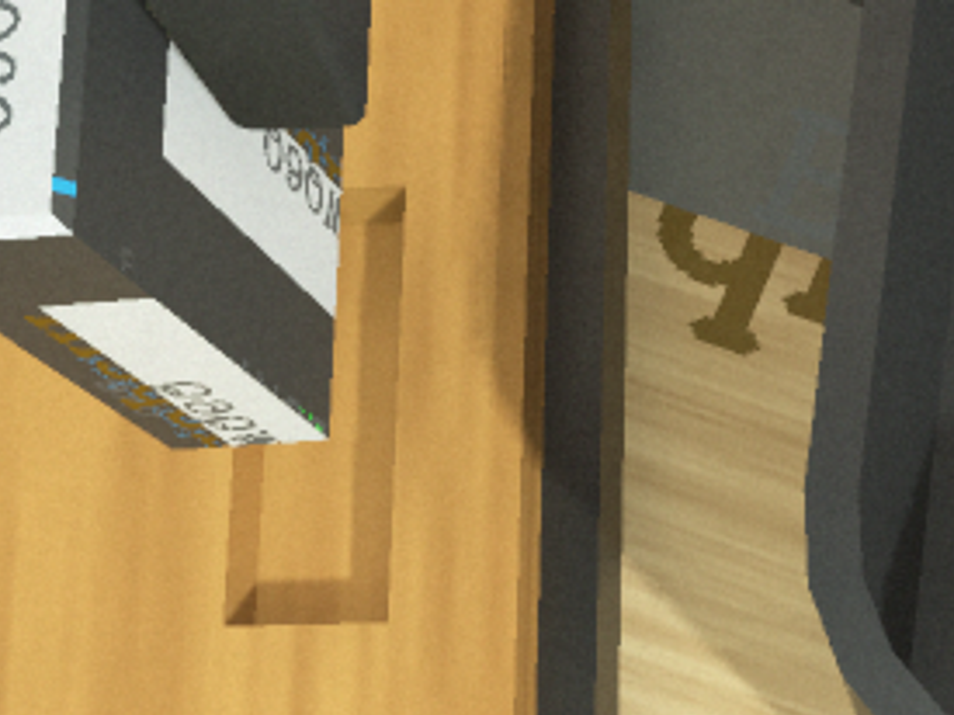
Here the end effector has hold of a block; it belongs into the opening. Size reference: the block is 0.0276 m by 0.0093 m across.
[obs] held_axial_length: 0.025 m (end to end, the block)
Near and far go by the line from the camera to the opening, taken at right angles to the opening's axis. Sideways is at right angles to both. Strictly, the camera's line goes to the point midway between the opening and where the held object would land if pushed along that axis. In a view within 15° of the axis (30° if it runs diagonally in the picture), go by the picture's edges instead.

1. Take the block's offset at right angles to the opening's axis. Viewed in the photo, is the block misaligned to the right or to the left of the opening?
Right
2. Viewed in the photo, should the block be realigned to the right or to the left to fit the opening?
Left
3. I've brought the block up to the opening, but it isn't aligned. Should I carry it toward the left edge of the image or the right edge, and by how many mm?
The left edge, 4.8 mm
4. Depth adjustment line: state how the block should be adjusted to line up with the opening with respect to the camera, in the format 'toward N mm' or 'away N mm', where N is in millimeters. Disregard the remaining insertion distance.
toward 5.6 mm
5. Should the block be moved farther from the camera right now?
No
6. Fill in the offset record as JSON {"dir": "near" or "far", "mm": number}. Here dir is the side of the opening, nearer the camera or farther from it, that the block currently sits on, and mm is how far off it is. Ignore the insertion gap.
{"dir": "far", "mm": 5.6}
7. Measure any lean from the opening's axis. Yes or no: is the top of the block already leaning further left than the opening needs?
yes
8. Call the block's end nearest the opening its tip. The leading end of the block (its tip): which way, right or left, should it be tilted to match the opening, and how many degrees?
Left, 5°
